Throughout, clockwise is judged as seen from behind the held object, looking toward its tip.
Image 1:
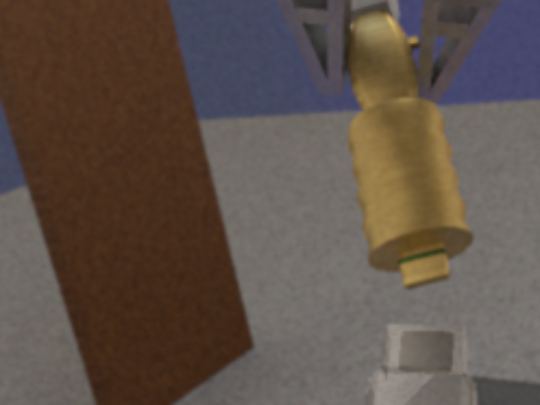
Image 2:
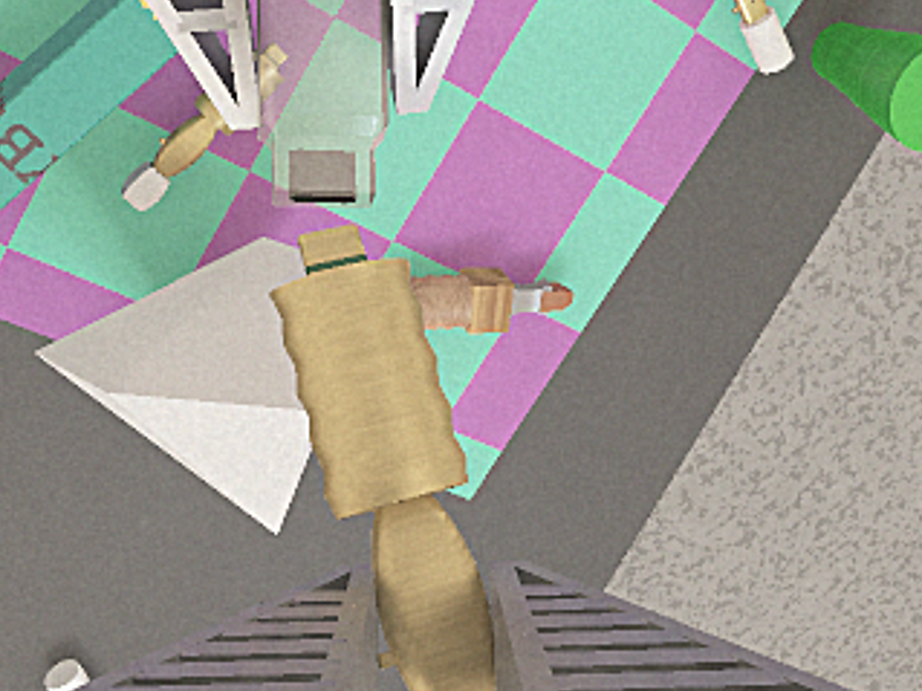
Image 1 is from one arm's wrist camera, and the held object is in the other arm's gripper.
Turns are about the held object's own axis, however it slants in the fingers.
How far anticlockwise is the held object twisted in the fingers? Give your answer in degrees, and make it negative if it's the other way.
-15.3

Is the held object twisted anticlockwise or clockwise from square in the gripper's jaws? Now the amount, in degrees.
Clockwise, 15.3°
